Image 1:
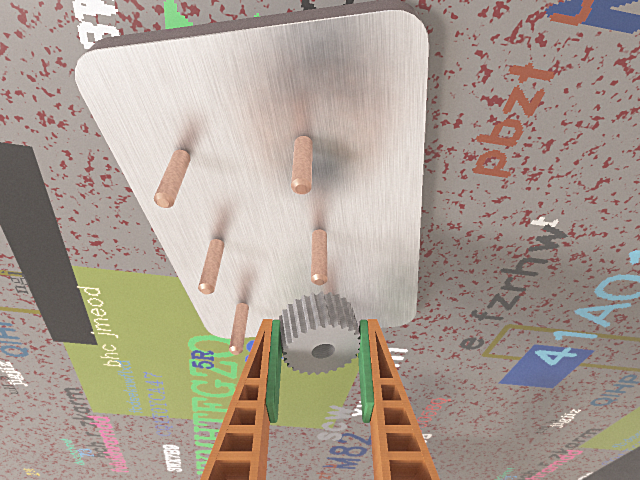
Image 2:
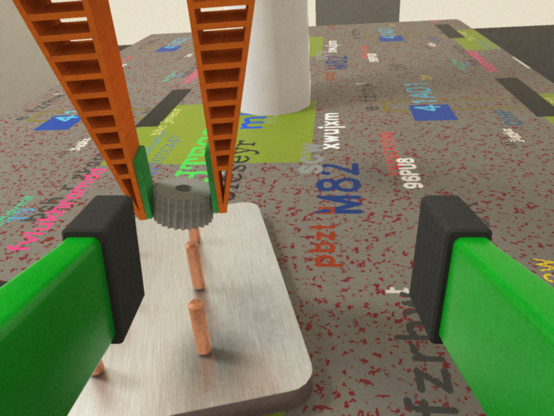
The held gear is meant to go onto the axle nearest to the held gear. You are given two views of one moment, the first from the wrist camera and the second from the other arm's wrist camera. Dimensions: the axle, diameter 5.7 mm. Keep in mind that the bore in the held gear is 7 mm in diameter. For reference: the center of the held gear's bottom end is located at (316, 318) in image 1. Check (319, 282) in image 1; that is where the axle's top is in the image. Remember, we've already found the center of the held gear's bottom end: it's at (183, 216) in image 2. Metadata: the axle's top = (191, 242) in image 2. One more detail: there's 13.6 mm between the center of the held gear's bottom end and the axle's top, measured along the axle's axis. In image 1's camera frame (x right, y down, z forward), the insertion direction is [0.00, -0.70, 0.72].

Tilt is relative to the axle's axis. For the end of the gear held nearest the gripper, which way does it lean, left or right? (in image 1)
right
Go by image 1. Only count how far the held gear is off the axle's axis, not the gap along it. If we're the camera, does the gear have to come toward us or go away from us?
toward us
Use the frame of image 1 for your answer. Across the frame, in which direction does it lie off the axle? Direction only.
left
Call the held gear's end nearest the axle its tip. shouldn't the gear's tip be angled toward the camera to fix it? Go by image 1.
yes
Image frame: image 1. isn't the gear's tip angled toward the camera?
no
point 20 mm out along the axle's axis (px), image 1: (319, 332)
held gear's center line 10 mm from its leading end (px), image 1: (321, 343)
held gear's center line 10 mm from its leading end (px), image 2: (184, 194)
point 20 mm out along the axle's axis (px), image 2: (183, 200)
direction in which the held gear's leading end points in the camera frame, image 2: [-0.11, 0.90, 0.42]
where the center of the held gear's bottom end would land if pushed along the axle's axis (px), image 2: (188, 244)
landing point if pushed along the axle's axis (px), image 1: (316, 284)
